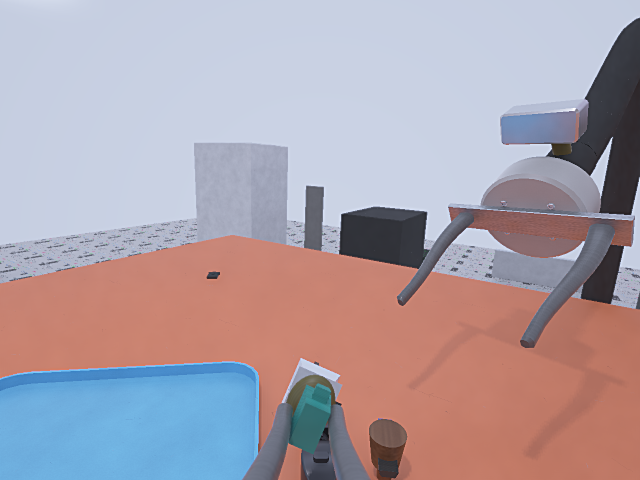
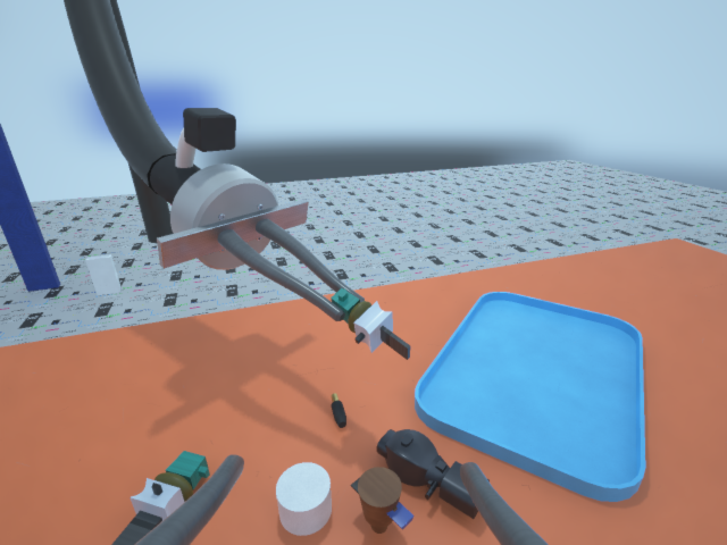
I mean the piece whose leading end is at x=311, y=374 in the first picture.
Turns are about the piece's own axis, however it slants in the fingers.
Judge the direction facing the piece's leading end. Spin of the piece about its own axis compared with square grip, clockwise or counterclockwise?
Counterclockwise
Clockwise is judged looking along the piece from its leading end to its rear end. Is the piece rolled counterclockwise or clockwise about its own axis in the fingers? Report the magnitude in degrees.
Counterclockwise, 21 degrees
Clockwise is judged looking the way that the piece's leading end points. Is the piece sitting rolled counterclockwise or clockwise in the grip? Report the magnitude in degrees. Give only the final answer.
Clockwise, 21 degrees
